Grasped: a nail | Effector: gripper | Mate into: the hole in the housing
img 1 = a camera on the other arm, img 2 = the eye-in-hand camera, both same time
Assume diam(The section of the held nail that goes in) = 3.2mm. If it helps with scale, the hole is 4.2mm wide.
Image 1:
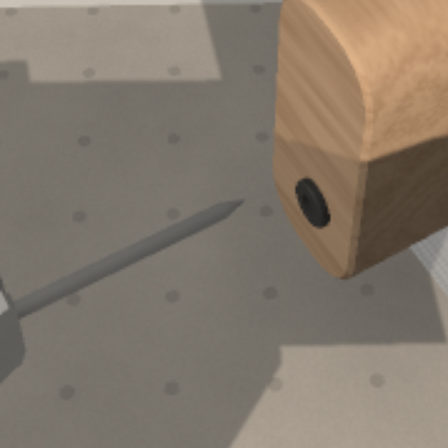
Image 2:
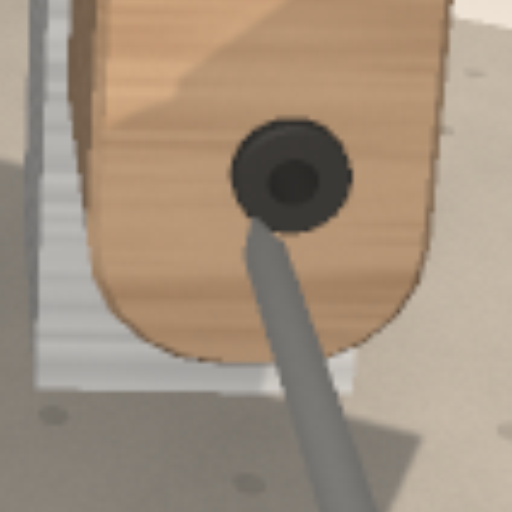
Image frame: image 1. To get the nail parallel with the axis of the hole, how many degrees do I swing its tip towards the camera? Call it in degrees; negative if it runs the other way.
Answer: 0.0

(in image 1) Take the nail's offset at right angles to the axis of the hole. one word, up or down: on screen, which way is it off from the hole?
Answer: up

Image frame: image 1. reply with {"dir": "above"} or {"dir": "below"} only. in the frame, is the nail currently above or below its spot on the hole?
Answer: {"dir": "above"}

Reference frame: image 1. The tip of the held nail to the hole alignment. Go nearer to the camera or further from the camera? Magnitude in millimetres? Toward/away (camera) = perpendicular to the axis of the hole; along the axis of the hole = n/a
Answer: 0 mm
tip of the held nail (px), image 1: (243, 200)
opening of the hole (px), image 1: (307, 205)
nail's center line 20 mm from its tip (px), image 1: (148, 246)
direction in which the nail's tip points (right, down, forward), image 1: [0.85, -0.35, 0.40]
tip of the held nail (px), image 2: (254, 219)
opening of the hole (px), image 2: (293, 182)
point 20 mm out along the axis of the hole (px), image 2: (347, 325)
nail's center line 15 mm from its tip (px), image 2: (292, 337)
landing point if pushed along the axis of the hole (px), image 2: (231, 148)
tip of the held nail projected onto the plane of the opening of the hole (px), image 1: (293, 176)
